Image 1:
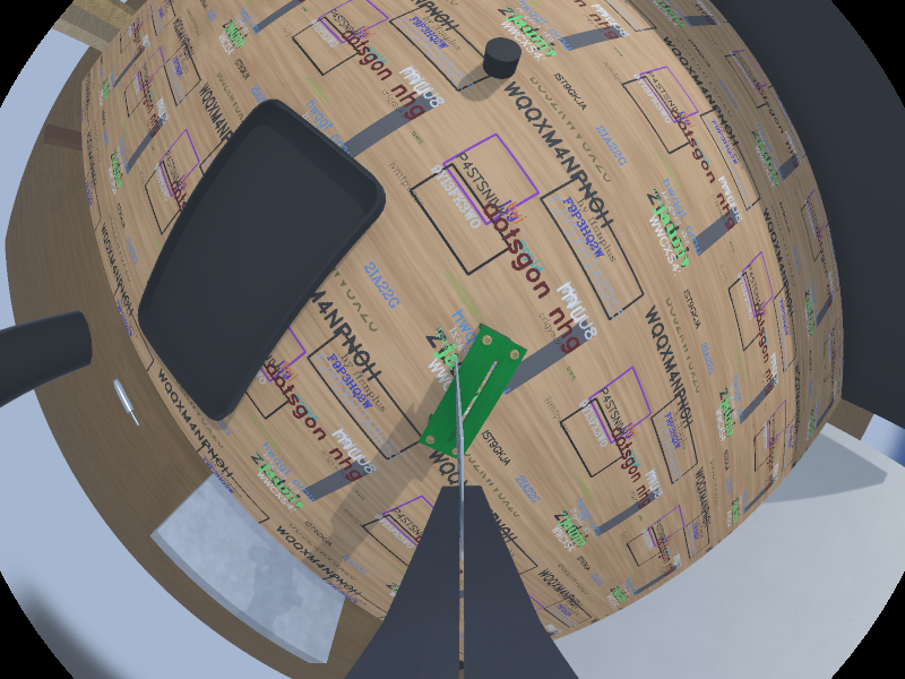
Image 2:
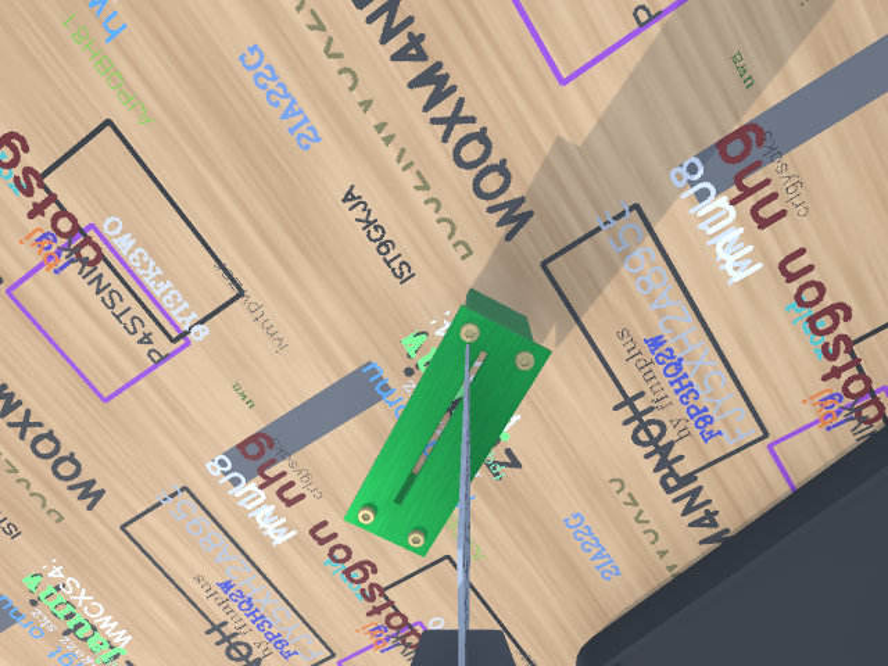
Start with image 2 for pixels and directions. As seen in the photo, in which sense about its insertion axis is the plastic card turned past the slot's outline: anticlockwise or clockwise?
anticlockwise

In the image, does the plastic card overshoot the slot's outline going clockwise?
No.

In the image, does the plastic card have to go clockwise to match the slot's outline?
Yes.

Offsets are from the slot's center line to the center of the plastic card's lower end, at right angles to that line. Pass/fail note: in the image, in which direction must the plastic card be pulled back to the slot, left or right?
Left

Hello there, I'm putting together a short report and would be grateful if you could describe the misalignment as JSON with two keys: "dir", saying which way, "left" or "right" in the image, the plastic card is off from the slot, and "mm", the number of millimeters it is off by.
{"dir": "right", "mm": 8}
